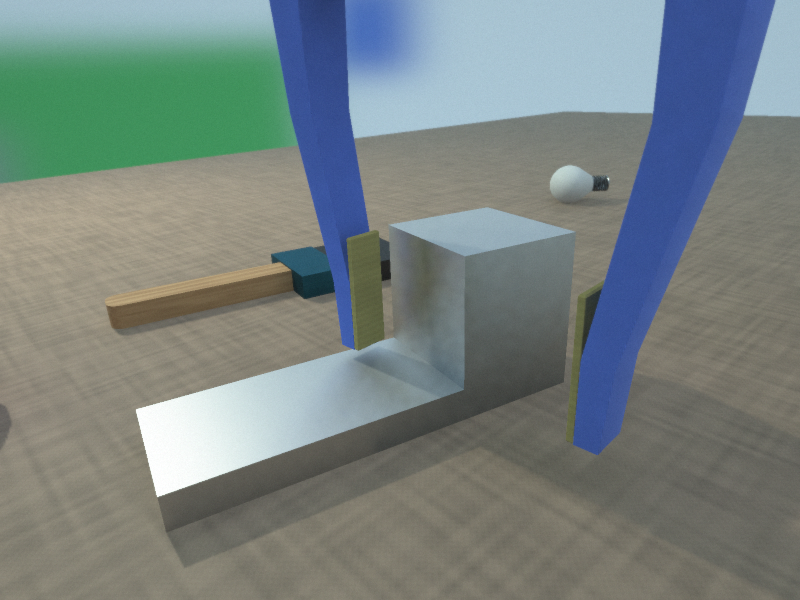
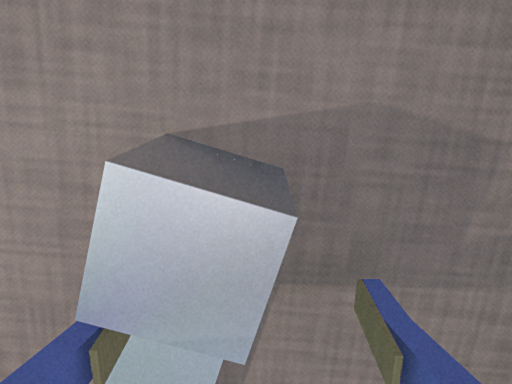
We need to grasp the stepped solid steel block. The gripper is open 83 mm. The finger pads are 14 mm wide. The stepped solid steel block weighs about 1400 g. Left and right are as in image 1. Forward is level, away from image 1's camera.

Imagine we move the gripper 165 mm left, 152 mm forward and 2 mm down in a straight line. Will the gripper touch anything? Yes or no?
Yes
